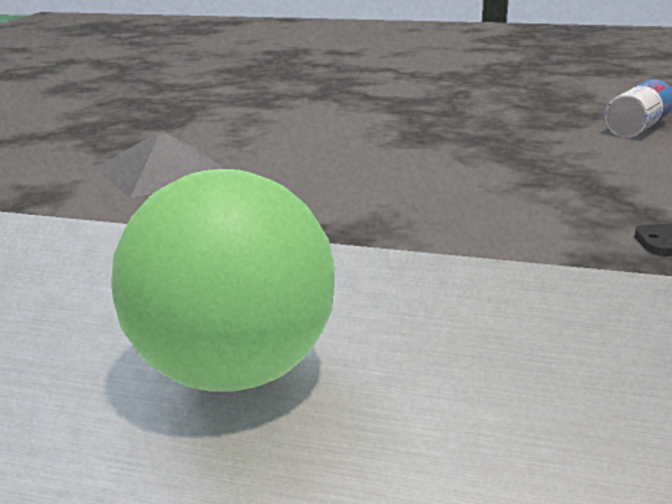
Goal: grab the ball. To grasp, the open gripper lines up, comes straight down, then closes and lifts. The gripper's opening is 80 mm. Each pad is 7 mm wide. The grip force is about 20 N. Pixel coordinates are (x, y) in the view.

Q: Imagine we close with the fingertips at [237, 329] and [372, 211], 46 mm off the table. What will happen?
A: It slips out as the fingers close.
